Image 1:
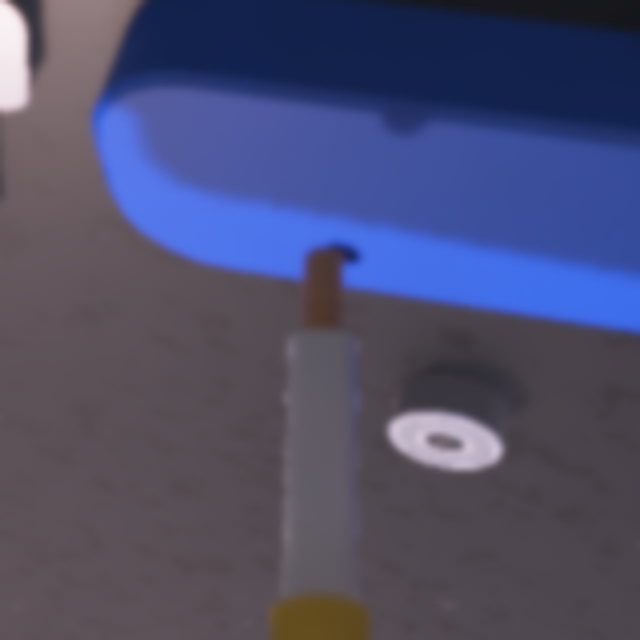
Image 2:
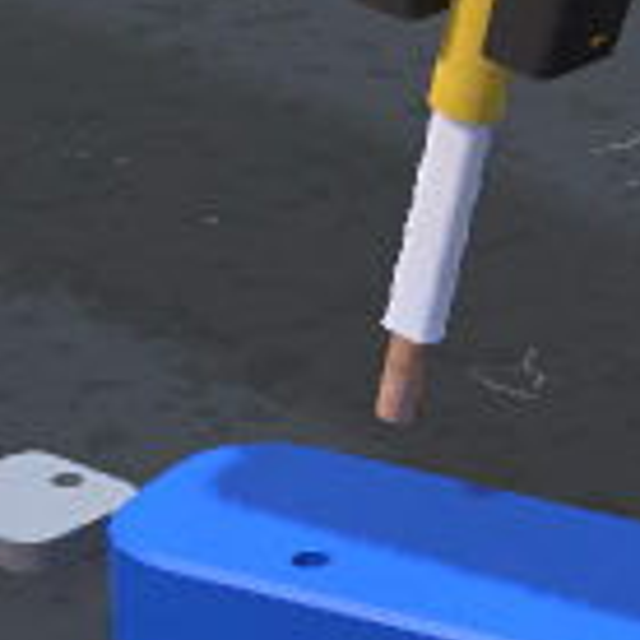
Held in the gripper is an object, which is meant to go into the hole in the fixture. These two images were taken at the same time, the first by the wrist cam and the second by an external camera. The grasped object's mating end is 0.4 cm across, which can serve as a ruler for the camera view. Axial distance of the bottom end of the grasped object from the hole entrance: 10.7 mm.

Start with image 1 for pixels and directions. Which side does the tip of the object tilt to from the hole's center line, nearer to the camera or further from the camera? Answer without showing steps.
Further
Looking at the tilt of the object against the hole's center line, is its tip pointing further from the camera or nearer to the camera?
Further
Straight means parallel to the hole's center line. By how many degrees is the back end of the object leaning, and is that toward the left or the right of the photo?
11°, toward the right.
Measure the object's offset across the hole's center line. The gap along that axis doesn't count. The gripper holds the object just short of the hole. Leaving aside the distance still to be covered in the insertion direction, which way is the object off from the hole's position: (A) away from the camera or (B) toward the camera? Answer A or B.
B
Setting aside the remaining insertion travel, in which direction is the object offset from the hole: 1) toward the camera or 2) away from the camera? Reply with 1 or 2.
1
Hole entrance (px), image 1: (342, 253)
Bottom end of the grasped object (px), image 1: (323, 257)
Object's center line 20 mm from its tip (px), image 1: (321, 438)
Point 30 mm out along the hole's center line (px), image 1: (278, 504)
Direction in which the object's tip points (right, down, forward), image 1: [0.01, -0.78, 0.62]
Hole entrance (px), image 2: (310, 559)
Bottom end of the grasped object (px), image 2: (393, 415)
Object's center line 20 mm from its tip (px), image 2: (432, 247)
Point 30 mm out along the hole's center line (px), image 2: (306, 294)
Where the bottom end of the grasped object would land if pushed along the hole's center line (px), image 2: (394, 507)
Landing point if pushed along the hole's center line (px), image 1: (346, 169)
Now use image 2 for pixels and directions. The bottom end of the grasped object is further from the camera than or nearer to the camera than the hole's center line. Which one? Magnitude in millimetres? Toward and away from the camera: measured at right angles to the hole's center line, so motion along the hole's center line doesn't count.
13 mm further
